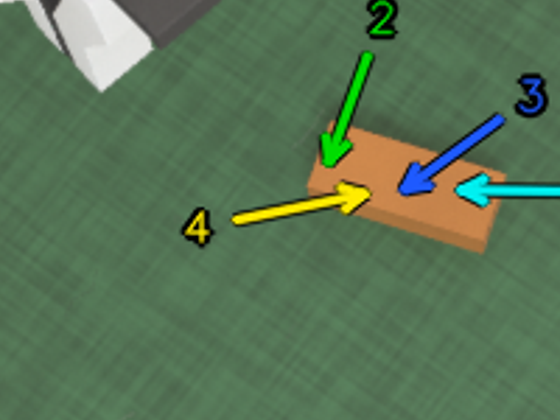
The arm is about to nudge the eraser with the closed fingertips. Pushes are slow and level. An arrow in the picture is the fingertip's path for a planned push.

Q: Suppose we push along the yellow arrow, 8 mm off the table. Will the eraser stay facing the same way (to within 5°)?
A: No
